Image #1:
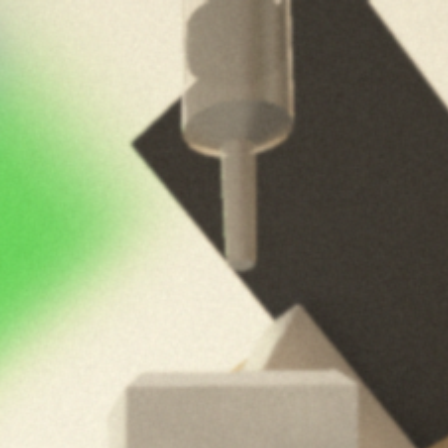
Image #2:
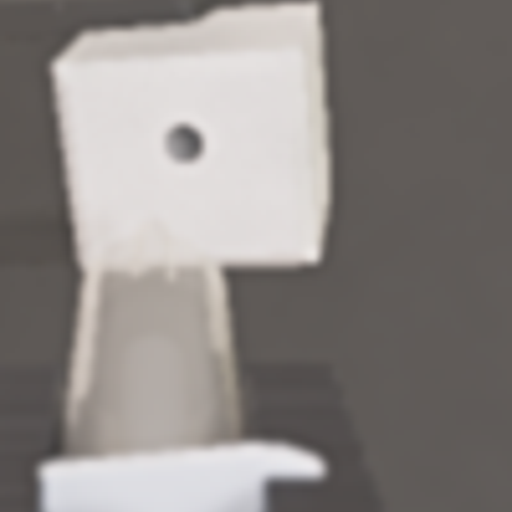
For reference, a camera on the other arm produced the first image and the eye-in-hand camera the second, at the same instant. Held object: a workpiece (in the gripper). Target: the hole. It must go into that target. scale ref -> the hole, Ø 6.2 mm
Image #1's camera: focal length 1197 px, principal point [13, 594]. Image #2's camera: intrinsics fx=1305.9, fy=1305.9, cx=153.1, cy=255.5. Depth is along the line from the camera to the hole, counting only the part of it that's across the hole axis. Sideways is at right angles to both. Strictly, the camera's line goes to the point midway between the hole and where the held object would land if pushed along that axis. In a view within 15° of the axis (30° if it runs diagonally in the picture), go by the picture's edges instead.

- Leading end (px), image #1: [240, 265]
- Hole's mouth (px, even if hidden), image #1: [195, 386]
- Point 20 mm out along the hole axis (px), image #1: [194, 254]
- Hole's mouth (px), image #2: [184, 144]
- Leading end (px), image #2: [153, 232]
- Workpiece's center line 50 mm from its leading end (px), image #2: [153, 414]
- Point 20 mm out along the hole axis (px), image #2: [160, 189]
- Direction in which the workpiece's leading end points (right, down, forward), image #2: [0.00, -0.37, 0.93]
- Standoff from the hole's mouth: 17.8 mm
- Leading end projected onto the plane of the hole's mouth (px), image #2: [175, 188]
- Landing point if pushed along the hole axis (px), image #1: [240, 384]

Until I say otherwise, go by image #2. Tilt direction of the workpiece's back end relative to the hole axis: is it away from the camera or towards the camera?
Towards

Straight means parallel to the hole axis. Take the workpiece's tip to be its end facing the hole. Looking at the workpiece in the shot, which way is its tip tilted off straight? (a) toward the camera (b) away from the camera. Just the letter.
b

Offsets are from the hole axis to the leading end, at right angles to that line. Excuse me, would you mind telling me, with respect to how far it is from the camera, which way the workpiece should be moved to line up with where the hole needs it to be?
Nearer the camera
